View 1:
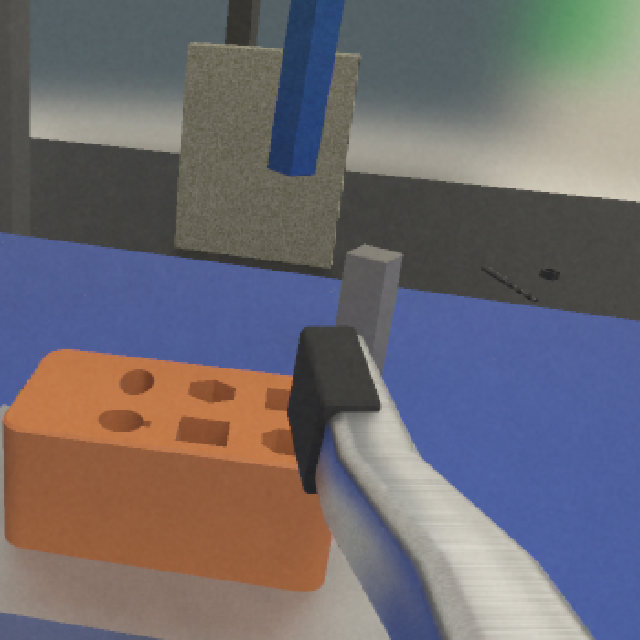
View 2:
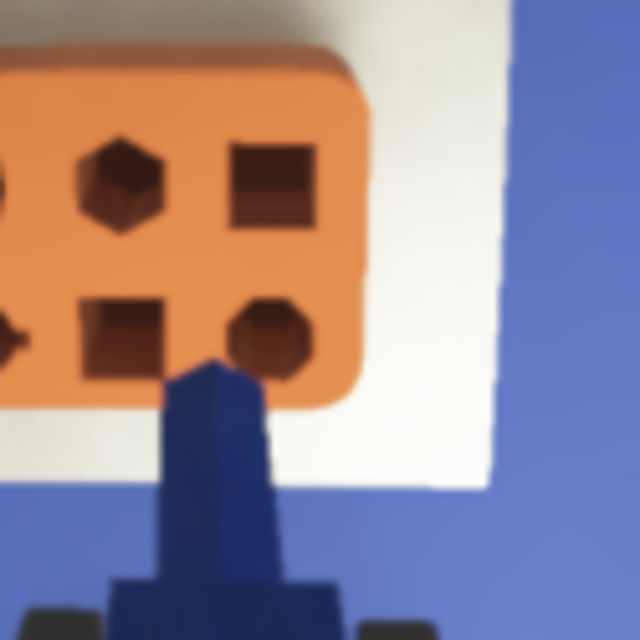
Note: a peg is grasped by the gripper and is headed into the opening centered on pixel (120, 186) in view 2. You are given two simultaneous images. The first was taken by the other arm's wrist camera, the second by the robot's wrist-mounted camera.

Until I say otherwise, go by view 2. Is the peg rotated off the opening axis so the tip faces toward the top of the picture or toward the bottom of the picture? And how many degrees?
7 deg up

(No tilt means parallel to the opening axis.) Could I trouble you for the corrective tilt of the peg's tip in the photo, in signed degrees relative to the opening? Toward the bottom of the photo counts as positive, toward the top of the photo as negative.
+7°

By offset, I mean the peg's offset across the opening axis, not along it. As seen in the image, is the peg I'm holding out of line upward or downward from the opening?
downward

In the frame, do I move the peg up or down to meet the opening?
up

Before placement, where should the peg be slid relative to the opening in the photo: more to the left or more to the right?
It should be slid more to the left.

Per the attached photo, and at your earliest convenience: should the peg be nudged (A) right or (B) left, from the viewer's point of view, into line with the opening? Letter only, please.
B

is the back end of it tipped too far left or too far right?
right

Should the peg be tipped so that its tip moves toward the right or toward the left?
Its tip should move toward the right.

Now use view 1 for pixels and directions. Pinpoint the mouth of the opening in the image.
(212, 391)

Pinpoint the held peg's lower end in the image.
(291, 167)

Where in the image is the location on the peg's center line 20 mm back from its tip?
(303, 91)

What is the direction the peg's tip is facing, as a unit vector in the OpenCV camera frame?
[-0.06, 0.87, 0.49]

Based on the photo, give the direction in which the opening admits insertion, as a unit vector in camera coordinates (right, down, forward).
[-0.05, 0.93, 0.37]

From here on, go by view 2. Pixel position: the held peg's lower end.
(212, 410)

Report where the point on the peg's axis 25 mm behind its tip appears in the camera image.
(215, 508)

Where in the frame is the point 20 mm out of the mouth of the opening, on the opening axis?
(110, 209)

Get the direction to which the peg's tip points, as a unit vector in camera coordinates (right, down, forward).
[-0.04, -0.53, 0.85]

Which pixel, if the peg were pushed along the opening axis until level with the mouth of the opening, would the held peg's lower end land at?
(224, 271)

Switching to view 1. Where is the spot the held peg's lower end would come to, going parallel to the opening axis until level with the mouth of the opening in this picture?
(262, 419)
